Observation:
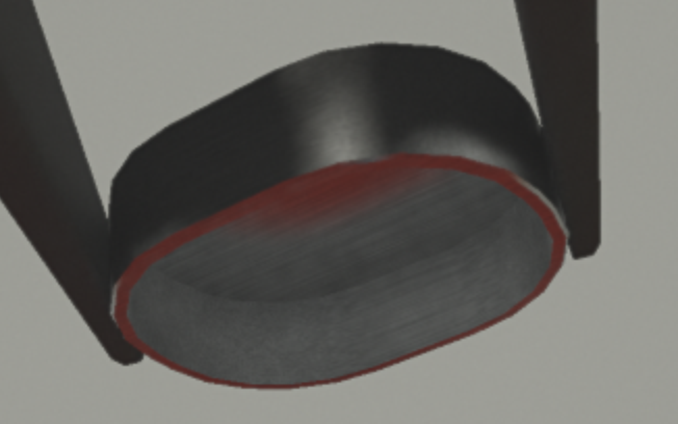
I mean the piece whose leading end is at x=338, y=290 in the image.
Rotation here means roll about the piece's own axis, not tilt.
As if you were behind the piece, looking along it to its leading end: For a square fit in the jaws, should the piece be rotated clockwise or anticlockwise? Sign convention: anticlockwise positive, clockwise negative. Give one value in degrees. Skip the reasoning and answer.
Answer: 18

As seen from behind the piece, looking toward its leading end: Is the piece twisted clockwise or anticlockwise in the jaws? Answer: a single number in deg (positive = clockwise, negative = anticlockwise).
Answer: 18

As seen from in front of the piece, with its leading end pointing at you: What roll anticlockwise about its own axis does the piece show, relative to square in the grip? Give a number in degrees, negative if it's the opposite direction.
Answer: 18

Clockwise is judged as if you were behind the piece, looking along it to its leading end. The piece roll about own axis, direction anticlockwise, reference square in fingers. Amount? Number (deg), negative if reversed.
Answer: -18
